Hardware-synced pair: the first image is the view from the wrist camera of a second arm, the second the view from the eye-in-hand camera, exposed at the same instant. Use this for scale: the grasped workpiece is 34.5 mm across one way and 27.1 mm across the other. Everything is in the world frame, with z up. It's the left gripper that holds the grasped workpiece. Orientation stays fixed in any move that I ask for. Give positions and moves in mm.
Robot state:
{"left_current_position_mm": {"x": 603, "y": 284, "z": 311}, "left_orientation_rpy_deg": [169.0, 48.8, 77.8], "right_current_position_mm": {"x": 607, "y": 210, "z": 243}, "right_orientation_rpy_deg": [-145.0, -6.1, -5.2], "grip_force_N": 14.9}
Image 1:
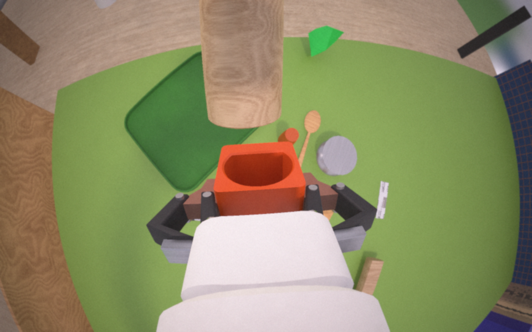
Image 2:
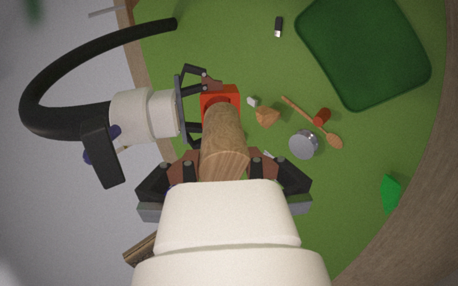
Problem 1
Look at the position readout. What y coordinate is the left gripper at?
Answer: 284 mm
